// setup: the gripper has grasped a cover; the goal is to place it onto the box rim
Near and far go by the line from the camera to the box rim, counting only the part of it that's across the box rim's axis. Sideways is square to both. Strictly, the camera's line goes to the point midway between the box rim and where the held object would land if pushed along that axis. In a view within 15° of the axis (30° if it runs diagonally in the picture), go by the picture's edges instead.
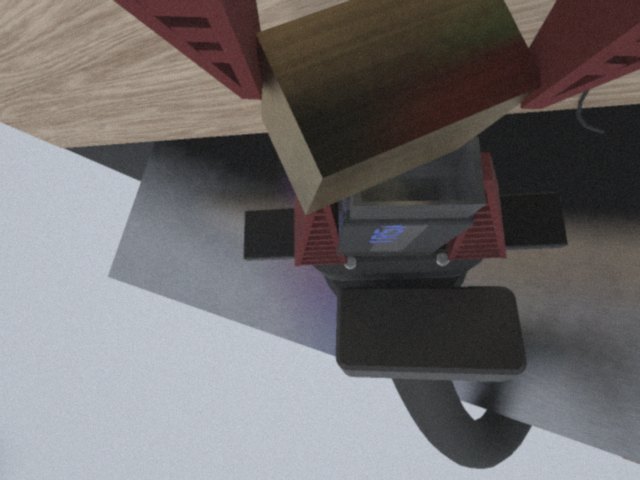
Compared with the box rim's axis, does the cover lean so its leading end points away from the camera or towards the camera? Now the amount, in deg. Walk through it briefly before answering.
Leading end at (361, 135)
20 mm back along its center line: (392, 83)
If it were straight, that would be at (375, 69)
The difference has a component of 6.3 px towards the camera
At about 6.22 px/mm, that's 6.3 / 6.22 = 1.0 mm
Its back end leans asin(1.0 / 20) = 3° that way, so its leading end points away from the camera
Answer: Away, 3°
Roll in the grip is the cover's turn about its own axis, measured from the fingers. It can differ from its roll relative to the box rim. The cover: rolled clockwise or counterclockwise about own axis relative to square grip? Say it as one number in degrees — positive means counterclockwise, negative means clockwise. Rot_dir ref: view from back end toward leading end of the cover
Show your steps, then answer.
Across its leading end, its midline runs from (340, 89) to (383, 181)
Square in the fingers, that would run from (363, 86) to (360, 185)
So it's rolled about 27° counterclockwise
Answer: 27
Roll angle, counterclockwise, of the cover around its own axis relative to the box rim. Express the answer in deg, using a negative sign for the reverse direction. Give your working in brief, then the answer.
Across its leading end, its midline runs from (340, 89) to (383, 181)
Matched to the box rim, that would run from (360, 86) to (362, 185)
So it's rolled about 24° counterclockwise
Answer: 24
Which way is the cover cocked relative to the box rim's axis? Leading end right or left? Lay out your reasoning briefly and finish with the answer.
Leading end at (361, 135)
20 mm back along its center line: (392, 83)
If it were straight, that would be at (375, 69)
The difference has a component of 20.7 px right
At about 6.96 px/mm, that's 20.7 / 6.96 = 3.0 mm
Its back end leans asin(3.0 / 20) = 9° that way, so its leading end points left
Answer: Left
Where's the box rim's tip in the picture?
(417, 170)
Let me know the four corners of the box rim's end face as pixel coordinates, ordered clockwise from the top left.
(351, 138), (478, 136), (486, 204), (353, 206)
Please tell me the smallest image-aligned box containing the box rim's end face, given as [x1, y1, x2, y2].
[351, 136, 486, 206]
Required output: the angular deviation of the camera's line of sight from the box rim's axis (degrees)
26°
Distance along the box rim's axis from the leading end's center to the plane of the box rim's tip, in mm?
13.9 mm
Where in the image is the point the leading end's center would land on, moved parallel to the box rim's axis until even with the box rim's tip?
(355, 164)
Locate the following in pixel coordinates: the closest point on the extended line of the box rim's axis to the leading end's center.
(434, 142)
